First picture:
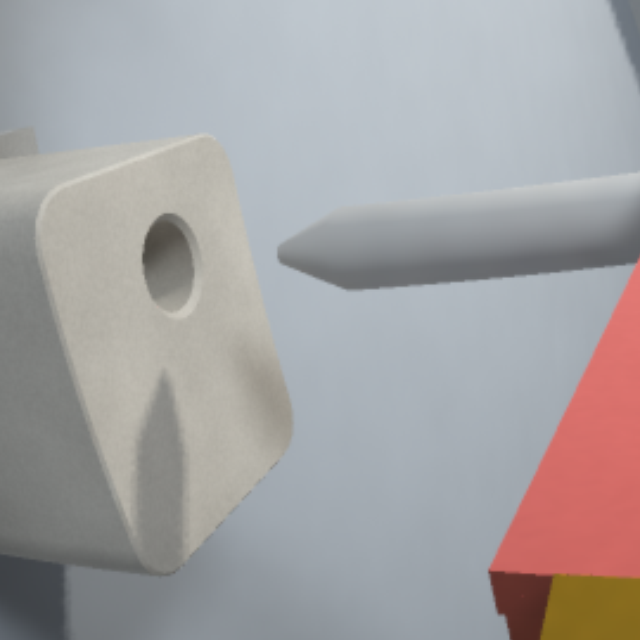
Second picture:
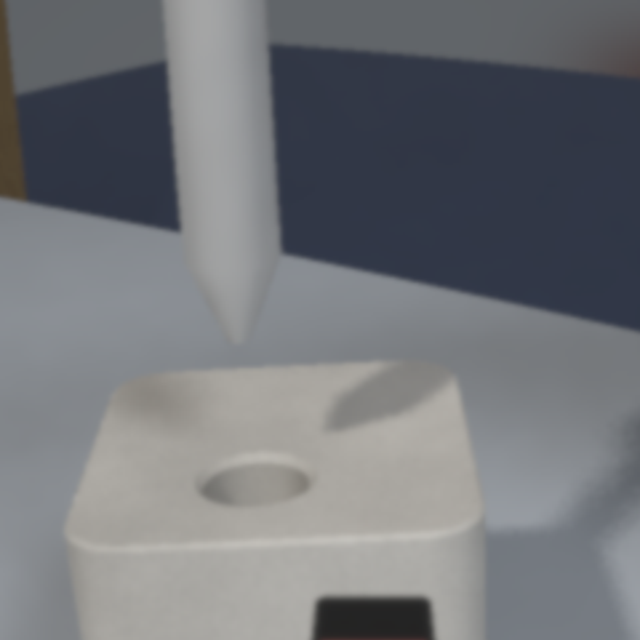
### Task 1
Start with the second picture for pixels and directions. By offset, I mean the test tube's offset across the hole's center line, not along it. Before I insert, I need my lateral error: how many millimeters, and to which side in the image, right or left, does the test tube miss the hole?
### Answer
1 mm, left
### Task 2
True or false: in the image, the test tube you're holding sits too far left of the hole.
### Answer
True
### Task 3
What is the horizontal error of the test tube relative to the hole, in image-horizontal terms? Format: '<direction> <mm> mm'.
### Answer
left 1 mm
